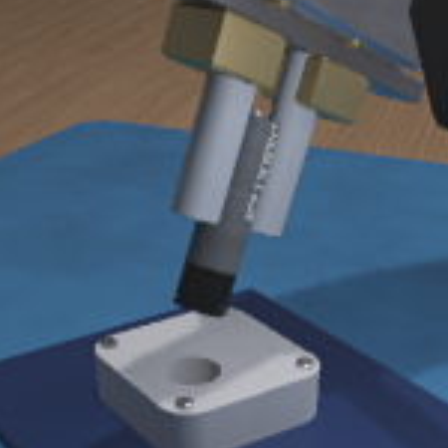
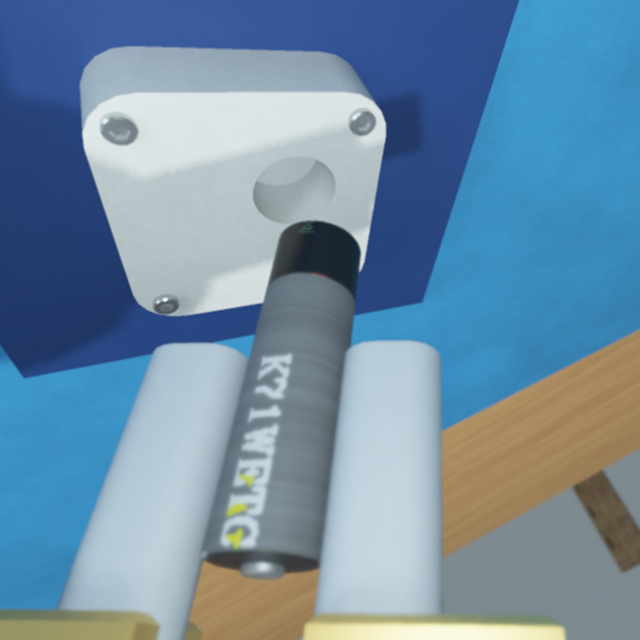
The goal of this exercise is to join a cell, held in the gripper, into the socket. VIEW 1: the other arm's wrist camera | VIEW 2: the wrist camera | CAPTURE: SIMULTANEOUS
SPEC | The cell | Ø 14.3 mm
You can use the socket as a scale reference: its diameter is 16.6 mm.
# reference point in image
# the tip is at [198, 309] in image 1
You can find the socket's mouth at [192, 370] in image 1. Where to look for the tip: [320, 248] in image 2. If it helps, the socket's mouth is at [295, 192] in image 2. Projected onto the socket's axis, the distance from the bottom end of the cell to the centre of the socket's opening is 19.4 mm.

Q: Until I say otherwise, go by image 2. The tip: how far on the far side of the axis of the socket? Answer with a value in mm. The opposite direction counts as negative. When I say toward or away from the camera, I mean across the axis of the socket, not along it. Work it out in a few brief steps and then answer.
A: Image 2: tip at [320, 248], socket at [295, 192]
Image 1: tip at [198, 309], socket at [192, 370]
Let g be the gap along the axis, d the offset away from image 2's camera, and s the offset to the right in image 2
s ≈ 0.3 mm
In image 2 it looks 10.3 mm out along the axis: 0.64 g + 0.76 d = 10.3
In image 1 it looks 2.1 mm across the axis (right is positive): -0.77 d - 0.64 s = 2.1
Solving: g = 19.6 mm, d = -3.0 mm
Final answer: -3.0
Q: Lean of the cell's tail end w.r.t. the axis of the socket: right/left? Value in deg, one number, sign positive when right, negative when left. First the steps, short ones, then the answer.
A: Tip at [320, 248]
50 mm back along its center line: [263, 564]
If it were straight, that would be at [435, 529]
The difference has a component of 172.4 px left
At about 8.66 px/mm, that's 172.4 / 8.66 = 19.9 mm
Its tail end leans asin(19.9 / 50) = 23° that way, so its tip points right
Final answer: -23
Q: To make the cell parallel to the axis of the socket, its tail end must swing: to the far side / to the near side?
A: far side
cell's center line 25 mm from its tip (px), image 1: [225, 216]
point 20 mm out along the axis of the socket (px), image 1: [190, 304]
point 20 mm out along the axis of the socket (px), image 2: [324, 262]
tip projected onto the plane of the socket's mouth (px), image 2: [292, 180]
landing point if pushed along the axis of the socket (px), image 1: [199, 374]
